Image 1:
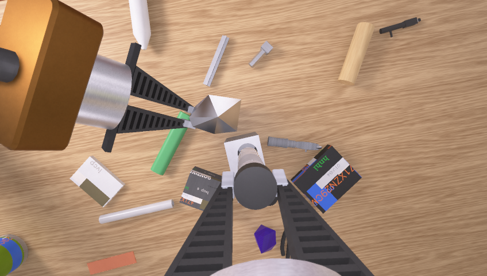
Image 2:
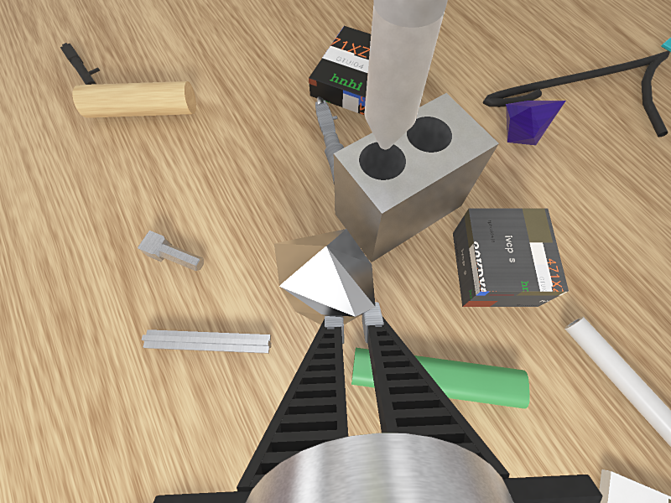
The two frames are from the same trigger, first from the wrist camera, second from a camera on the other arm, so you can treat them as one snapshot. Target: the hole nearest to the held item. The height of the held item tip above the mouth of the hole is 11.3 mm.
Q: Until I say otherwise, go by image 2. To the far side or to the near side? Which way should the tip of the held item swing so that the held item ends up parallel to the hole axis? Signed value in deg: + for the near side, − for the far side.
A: 0
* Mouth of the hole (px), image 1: (247, 153)
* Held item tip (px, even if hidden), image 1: (248, 154)
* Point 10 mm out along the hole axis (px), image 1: (247, 154)
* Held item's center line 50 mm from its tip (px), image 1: (249, 163)
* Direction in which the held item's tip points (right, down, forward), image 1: [-0.02, -0.09, 1.00]
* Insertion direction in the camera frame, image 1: [-0.02, -0.09, 1.00]
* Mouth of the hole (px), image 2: (382, 160)
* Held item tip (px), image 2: (385, 144)
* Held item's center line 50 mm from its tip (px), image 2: (402, 44)
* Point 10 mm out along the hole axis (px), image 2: (384, 146)
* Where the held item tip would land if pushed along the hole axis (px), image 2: (382, 160)
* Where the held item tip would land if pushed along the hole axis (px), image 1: (247, 153)
